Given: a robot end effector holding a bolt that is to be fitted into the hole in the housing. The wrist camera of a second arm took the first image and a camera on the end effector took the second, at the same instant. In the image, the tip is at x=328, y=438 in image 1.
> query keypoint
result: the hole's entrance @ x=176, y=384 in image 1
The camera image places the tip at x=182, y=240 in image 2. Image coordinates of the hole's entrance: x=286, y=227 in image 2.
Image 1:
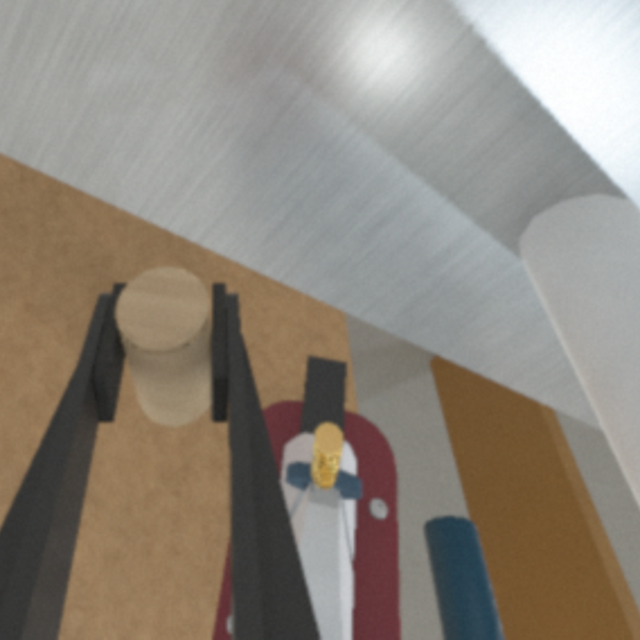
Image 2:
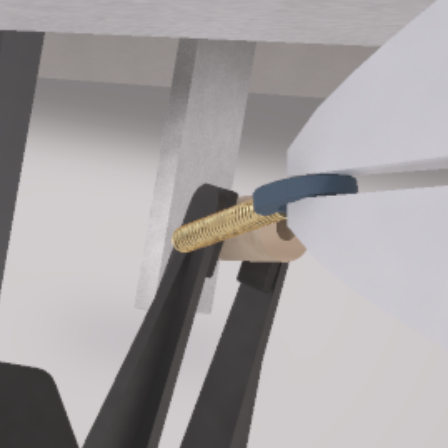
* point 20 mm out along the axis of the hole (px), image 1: x=185, y=434
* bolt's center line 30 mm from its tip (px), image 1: x=324, y=475
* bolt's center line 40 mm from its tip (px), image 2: x=322, y=189
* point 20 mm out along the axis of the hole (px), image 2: x=356, y=225
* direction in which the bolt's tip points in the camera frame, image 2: [-0.49, 0.18, 0.85]
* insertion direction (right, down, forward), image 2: [-0.52, 0.00, 0.86]
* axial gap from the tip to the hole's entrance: 2 mm
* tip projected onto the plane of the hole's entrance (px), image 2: x=175, y=240
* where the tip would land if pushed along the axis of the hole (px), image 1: x=329, y=432
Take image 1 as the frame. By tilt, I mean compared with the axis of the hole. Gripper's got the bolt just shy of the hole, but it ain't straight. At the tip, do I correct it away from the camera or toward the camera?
Away
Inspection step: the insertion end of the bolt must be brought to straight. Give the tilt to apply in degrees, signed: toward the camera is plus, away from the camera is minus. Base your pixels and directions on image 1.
-10°
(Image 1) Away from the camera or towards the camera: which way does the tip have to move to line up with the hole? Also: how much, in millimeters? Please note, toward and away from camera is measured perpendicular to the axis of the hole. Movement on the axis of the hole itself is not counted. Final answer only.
away, 8 mm
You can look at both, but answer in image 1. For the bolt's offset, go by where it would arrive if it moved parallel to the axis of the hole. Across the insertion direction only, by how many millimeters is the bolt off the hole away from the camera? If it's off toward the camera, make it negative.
-8 mm
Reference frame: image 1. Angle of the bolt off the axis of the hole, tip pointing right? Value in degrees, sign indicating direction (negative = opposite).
-3
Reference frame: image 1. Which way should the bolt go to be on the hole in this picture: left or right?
left
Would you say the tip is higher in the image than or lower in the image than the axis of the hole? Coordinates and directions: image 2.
lower
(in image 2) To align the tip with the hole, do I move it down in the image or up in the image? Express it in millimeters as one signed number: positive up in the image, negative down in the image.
+2
